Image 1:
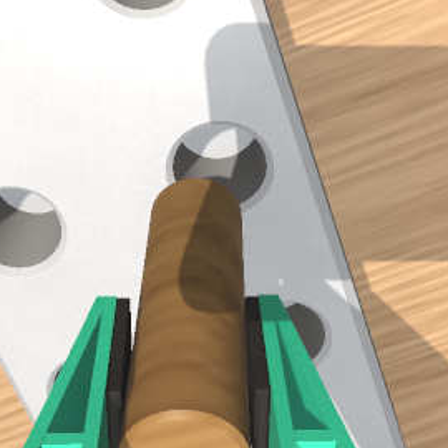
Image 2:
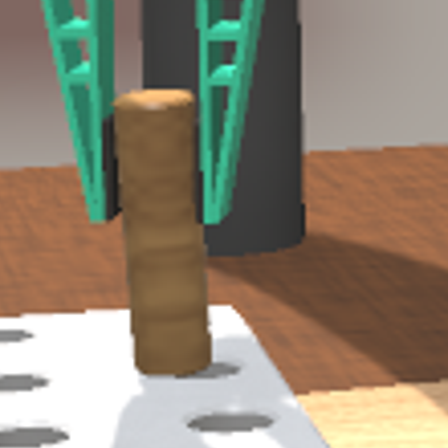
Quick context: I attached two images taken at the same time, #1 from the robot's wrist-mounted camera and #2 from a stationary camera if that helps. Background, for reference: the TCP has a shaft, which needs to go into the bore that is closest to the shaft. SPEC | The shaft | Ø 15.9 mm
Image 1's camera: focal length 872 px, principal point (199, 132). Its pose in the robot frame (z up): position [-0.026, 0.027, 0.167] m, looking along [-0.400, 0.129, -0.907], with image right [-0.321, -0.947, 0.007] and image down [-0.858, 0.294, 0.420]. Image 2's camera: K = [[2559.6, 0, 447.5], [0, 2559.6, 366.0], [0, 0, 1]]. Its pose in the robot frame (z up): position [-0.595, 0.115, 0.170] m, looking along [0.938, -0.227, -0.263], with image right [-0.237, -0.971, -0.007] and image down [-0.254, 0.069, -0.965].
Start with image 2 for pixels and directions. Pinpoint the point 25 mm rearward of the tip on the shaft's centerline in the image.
(164, 246)

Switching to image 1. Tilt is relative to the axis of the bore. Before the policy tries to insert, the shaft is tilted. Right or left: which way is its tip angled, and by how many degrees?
Right, 2 degrees

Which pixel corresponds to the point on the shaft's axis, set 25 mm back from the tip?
(192, 304)

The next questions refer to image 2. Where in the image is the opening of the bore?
(200, 366)

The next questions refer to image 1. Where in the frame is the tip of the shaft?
(196, 215)

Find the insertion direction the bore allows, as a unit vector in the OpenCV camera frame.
[-0.01, -0.42, 0.91]

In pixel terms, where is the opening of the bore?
(219, 170)

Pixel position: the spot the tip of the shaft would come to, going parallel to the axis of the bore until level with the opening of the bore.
(196, 209)

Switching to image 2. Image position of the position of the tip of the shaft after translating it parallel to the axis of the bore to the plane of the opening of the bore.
(173, 376)

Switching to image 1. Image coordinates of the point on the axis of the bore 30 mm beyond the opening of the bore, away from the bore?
(226, 267)

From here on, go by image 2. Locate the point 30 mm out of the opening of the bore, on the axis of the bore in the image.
(196, 223)

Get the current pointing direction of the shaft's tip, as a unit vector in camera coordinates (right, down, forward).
[0.04, 0.96, 0.29]

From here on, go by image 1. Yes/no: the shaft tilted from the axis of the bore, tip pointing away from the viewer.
No

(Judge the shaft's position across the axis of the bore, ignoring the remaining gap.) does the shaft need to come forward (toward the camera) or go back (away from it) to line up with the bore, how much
forward, 7.6 mm

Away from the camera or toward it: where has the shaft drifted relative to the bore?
Away from it

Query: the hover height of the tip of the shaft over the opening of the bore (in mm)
2.0

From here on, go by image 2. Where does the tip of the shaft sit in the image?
(173, 366)

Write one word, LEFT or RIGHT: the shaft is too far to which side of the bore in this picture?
LEFT
